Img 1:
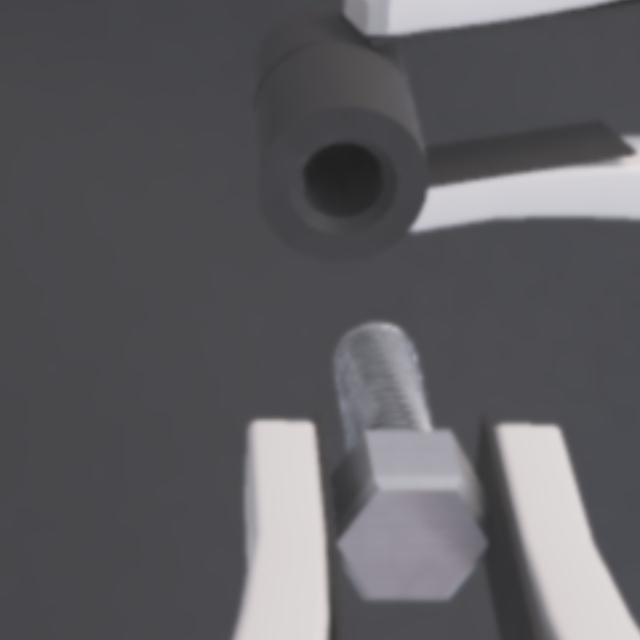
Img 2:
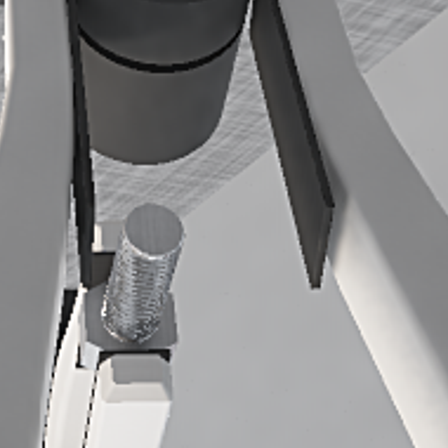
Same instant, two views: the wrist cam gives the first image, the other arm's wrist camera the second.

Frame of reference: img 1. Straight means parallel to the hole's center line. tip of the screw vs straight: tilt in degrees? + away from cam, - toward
+2°
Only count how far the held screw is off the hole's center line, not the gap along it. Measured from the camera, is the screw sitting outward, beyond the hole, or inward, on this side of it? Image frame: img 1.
Outward
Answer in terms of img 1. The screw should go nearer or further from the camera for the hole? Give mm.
Nearer, 4.5 mm.
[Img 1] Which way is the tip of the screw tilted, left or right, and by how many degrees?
Left, 2 degrees
